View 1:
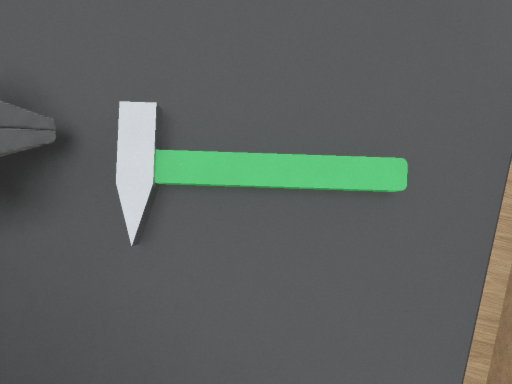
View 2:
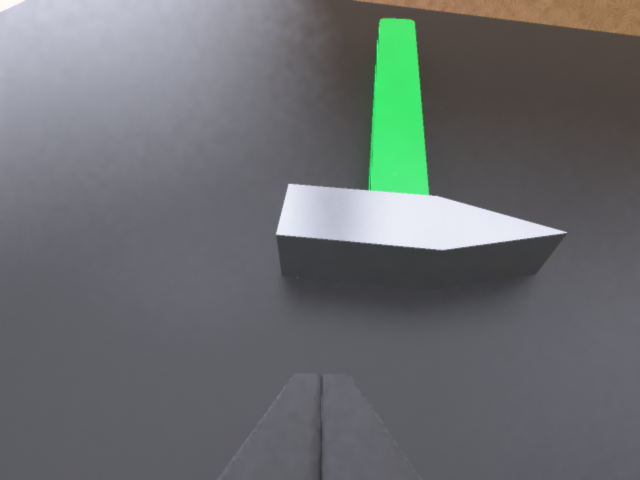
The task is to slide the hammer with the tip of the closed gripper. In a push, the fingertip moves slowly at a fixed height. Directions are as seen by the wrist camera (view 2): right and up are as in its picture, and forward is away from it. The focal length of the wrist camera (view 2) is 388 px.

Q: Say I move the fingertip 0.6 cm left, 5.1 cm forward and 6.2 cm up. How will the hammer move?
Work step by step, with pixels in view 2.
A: The push goes from (321, 383) to (306, 176).
In view 2, it goes mostly up.
The center of mass is at (389, 220). Projected to the push's height, it's at (392, 208).
The push's line passes left of the center of mass.
Pushing up, left of the center of mass, turns it clockwise.
Answer: It slides, and turns clockwise by about 40° (seen from above).
